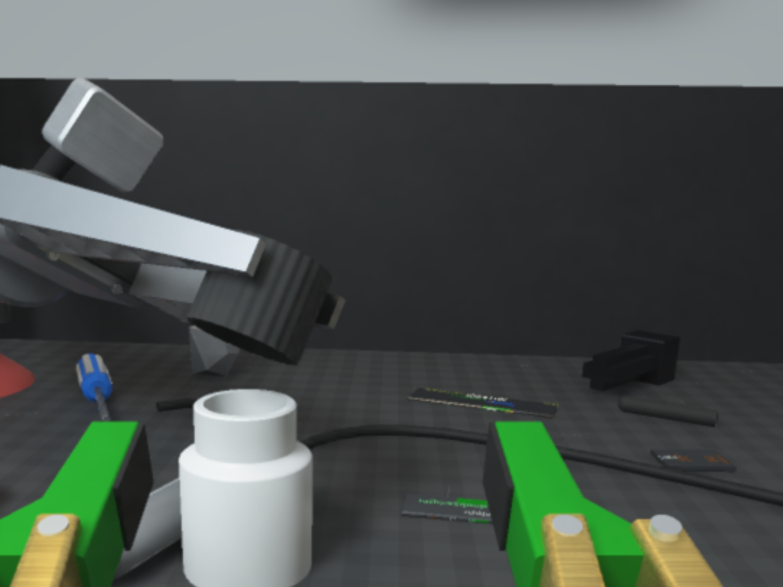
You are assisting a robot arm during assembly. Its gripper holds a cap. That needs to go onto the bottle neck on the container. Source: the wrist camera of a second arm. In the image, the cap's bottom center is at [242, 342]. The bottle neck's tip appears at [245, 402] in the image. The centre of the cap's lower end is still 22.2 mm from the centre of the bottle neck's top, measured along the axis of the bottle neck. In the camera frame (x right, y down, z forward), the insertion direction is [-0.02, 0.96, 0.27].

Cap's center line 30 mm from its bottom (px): [275, 262]
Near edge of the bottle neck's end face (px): [245, 418]
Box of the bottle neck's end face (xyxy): [195, 389, 294, 418]
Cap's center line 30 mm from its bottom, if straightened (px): [240, 253]
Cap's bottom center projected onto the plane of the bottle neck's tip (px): [243, 404]
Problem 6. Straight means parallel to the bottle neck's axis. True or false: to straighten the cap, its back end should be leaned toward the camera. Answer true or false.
true
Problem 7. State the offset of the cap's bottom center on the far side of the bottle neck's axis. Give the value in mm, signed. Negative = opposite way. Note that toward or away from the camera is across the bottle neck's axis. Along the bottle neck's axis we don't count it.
-2.2
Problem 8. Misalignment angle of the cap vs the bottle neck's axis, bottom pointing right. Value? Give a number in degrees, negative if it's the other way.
-23.3
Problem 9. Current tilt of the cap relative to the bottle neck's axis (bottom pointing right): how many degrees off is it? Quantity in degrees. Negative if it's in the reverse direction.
-23.3
